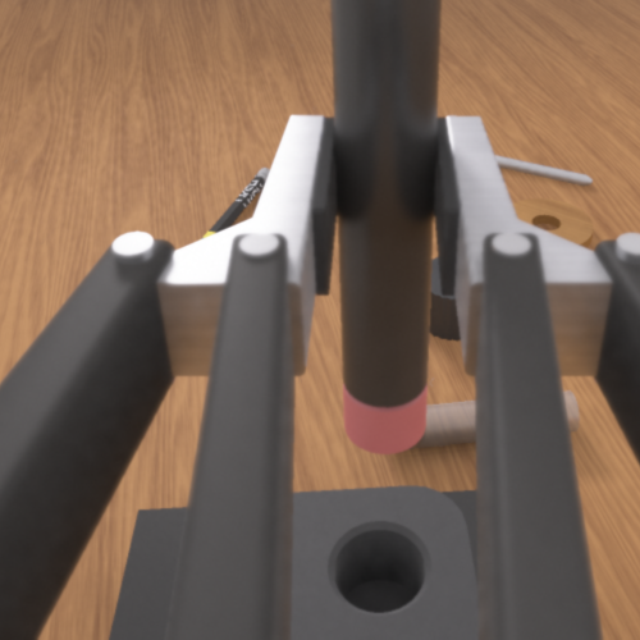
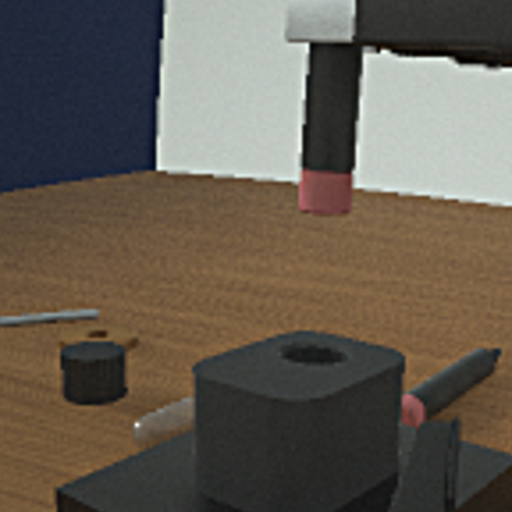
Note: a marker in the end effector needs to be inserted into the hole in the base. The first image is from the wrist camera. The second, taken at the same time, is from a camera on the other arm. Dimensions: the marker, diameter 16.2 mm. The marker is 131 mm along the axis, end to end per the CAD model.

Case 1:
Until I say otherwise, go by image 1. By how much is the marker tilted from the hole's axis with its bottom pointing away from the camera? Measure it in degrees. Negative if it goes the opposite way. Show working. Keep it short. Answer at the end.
If it were straight, the marker would be seen about 43° from end-on
It's seen about 43° from end-on
Its rear end leans 43 - 43 = 0°
Answer: 0
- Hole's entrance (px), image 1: (379, 565)
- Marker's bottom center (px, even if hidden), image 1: (385, 425)
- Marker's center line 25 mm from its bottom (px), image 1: (385, 328)
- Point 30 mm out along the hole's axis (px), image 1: (379, 474)
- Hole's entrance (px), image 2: (315, 352)
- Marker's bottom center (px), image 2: (324, 211)
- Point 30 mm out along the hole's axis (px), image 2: (319, 258)
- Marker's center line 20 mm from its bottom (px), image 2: (329, 145)
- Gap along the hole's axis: 44.1 mm
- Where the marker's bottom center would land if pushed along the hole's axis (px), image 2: (318, 352)
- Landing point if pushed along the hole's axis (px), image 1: (384, 565)
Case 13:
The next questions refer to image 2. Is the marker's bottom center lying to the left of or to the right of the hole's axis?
Right
